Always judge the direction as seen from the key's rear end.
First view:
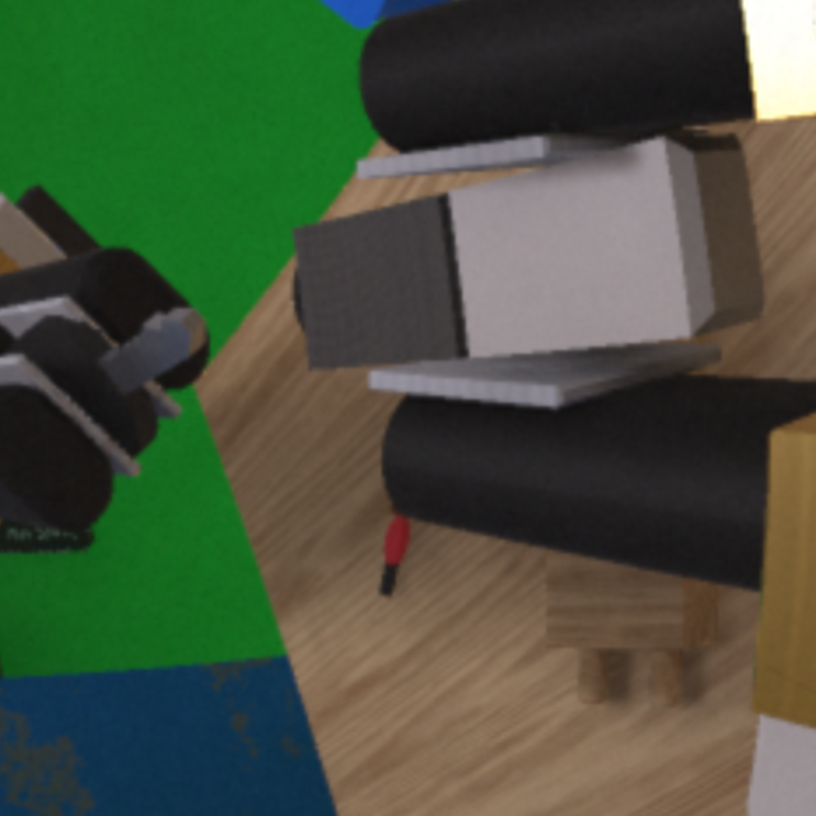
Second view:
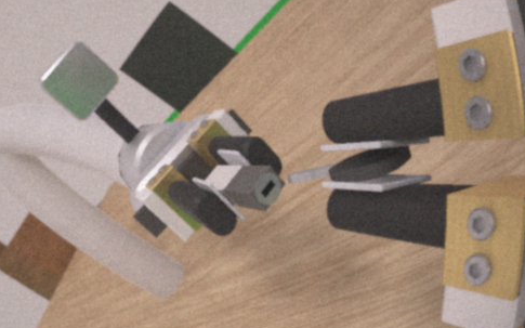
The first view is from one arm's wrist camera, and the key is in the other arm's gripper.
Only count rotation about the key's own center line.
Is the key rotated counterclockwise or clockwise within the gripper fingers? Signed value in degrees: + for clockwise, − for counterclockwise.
-14
